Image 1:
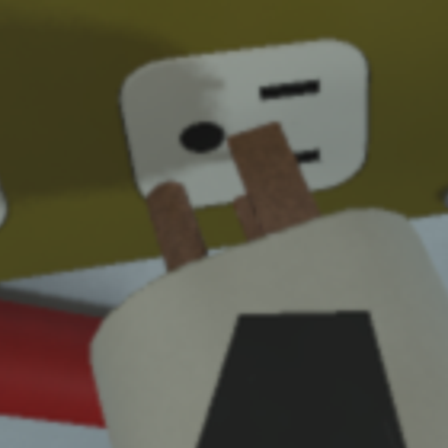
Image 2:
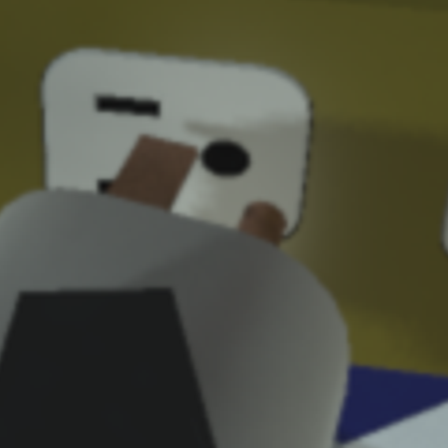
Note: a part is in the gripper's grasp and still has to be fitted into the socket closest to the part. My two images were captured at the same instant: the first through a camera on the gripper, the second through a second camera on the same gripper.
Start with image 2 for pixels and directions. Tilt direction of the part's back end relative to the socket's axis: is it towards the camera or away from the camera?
towards
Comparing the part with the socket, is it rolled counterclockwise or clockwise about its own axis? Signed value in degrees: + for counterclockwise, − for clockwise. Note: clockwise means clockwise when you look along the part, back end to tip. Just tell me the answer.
1
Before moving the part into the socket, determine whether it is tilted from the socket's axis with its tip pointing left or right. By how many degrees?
right, 12°
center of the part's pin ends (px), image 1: (213, 175)
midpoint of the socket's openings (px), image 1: (250, 131)
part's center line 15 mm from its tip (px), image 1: (253, 284)
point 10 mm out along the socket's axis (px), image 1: (259, 195)
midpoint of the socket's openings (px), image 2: (173, 153)
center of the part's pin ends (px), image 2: (213, 202)
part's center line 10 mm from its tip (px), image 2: (184, 265)
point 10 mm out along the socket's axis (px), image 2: (162, 220)
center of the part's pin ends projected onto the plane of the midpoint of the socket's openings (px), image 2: (218, 160)
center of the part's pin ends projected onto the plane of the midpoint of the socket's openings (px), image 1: (208, 135)
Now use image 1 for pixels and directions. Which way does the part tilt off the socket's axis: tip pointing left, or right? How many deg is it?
left, 12°
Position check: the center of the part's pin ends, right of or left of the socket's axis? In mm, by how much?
left, 5.1 mm
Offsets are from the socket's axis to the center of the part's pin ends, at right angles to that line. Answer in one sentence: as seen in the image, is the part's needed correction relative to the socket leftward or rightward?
Its needed correction is rightward.
